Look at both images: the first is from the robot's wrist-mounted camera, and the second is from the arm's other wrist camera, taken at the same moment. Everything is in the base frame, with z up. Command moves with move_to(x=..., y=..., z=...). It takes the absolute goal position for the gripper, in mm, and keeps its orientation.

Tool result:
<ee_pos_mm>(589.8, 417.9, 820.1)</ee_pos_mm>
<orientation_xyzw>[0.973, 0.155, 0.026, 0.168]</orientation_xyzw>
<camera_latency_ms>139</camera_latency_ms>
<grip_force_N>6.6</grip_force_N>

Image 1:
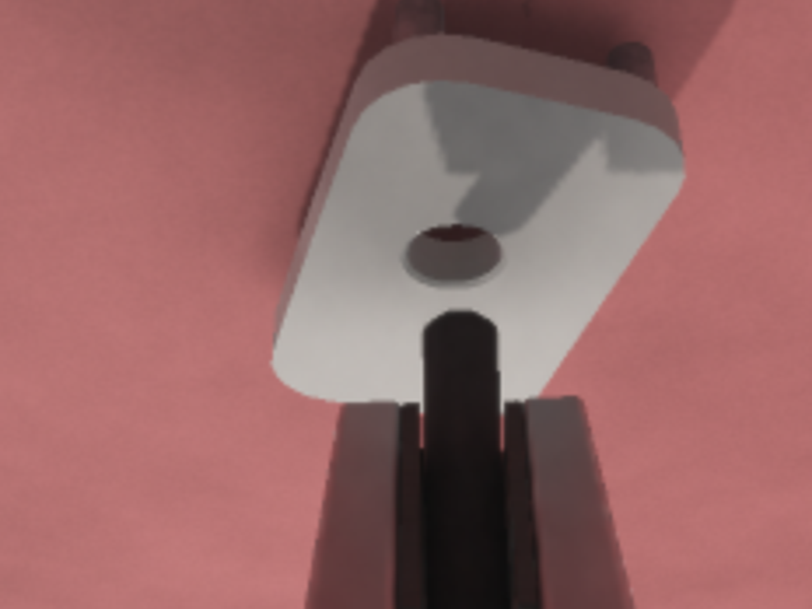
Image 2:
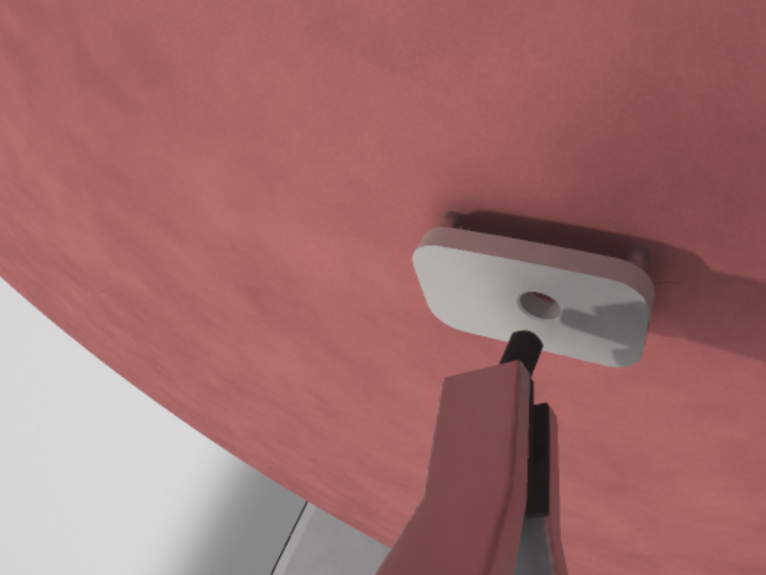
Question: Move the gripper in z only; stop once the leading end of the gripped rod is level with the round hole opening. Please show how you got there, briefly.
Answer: Now at (589.8, 417.9, 820.1)
Move by (0.0, 0.0, -8.7)
x: 589.8 + 0.0 = 589.8
y: 417.9 + 0.0 = 417.9
z: 820.1 - 8.7 = 811.4
Final answer: move_to(x=589.8, y=417.9, z=811.4)
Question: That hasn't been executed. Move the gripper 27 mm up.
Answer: move_to(x=589.8, y=417.9, z=847.1)
